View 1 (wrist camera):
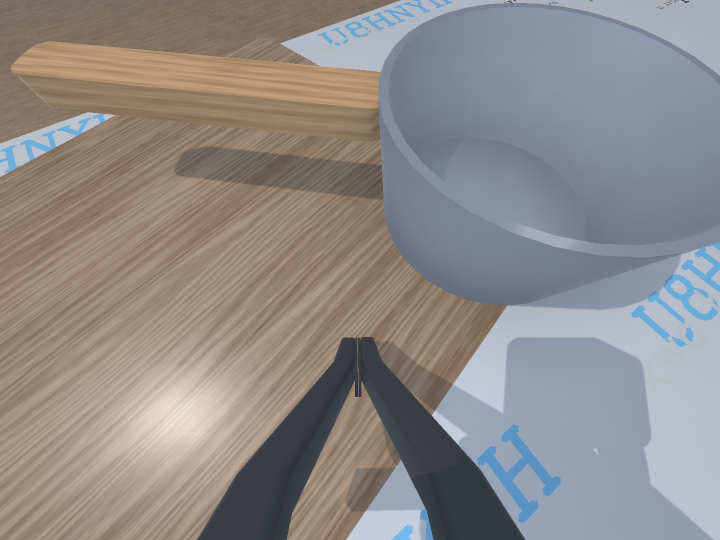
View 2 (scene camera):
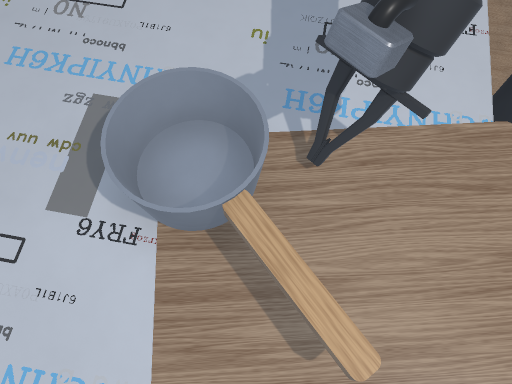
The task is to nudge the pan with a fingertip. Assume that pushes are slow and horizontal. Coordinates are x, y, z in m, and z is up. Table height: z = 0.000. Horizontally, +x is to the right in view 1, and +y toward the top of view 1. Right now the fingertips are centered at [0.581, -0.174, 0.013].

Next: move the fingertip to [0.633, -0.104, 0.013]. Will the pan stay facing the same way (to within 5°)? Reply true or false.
true

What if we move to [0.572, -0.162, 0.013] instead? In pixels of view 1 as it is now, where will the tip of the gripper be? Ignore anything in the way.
[335, 316]
